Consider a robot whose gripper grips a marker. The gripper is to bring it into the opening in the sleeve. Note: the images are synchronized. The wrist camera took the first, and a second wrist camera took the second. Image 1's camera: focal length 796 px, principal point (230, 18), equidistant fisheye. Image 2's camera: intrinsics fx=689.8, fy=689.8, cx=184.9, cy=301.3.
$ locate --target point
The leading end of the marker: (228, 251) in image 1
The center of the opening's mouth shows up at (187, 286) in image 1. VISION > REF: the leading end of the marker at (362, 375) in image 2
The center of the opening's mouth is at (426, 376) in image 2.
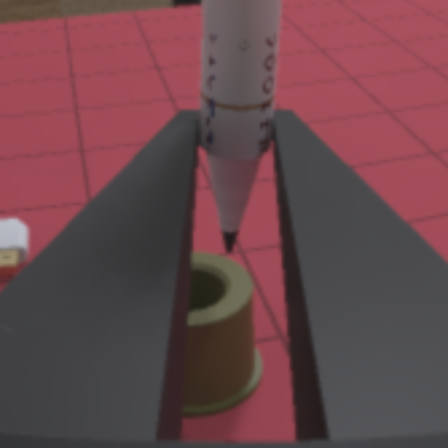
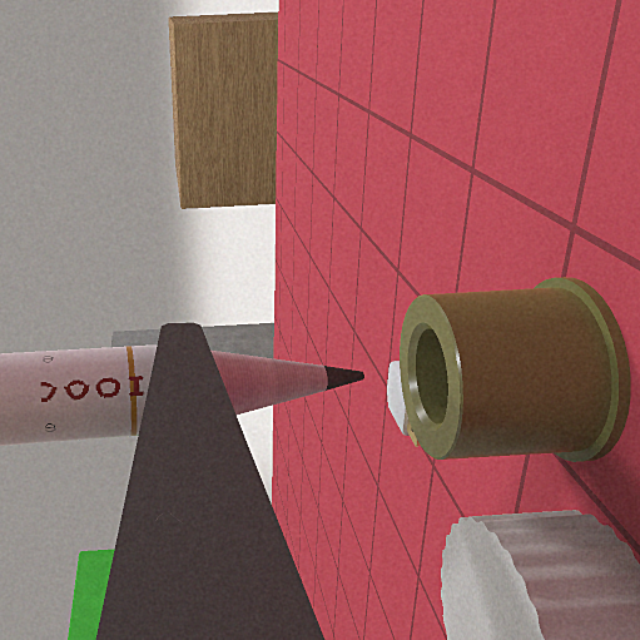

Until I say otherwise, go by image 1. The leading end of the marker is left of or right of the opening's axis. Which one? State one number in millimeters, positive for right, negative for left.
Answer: 10.6
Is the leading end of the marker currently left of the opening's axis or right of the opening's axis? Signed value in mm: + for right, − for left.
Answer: 10.6
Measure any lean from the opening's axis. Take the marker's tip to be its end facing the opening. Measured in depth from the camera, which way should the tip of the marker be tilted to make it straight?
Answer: Toward the camera
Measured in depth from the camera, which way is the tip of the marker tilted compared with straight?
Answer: Away from the camera
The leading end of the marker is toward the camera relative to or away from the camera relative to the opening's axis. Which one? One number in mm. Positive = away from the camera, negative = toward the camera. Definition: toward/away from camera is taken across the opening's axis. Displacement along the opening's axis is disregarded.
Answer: -10.6
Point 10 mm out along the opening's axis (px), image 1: (185, 254)
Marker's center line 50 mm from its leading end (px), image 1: (239, 58)
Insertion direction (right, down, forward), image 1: [0.03, 0.96, 0.28]
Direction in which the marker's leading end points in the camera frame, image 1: [-0.04, 0.93, 0.36]
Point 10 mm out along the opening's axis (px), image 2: (378, 379)
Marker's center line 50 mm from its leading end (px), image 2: (88, 393)
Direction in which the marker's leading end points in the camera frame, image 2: [0.99, -0.05, 0.13]
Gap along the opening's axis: 17.2 mm
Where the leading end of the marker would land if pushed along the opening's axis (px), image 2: (455, 370)
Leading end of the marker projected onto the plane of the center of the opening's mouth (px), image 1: (231, 308)
